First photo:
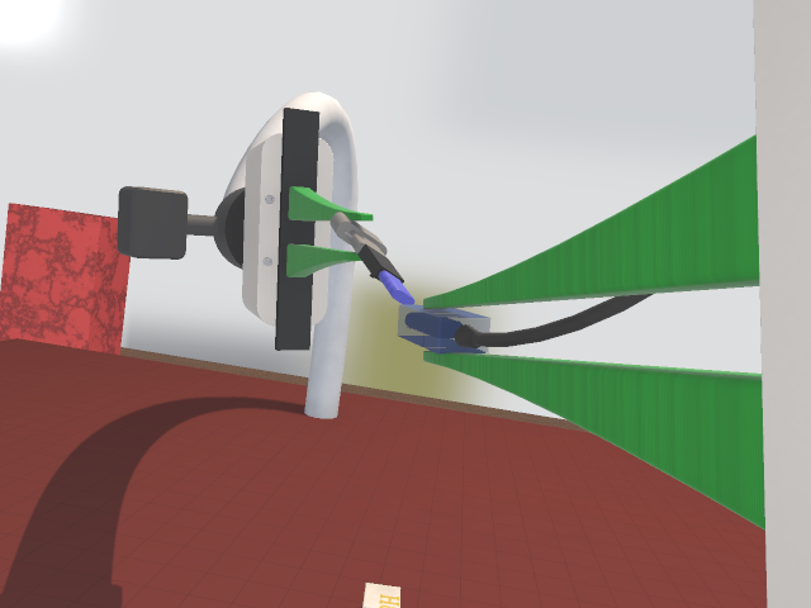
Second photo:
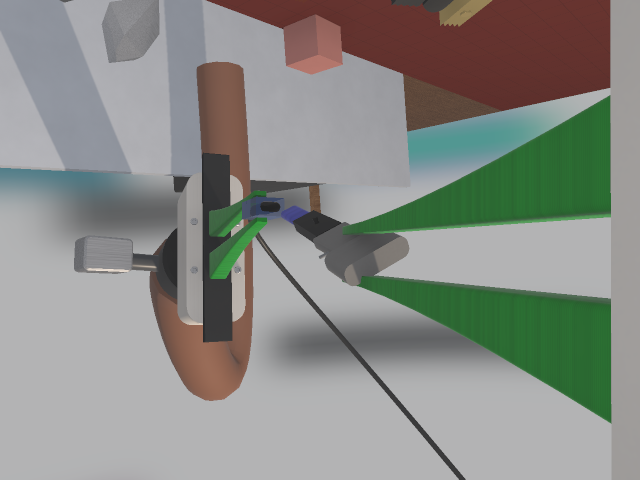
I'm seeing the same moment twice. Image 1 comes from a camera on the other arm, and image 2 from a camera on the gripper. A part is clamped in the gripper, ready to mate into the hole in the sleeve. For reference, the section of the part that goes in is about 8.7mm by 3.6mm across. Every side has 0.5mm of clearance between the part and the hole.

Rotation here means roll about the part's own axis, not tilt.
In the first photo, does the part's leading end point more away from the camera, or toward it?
Toward

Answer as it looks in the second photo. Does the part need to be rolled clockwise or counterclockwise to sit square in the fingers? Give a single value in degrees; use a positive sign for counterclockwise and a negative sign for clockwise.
-30

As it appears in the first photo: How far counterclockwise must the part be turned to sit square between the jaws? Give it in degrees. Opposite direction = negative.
30

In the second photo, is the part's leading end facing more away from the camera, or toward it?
Away

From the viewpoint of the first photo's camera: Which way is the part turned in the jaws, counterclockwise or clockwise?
Clockwise
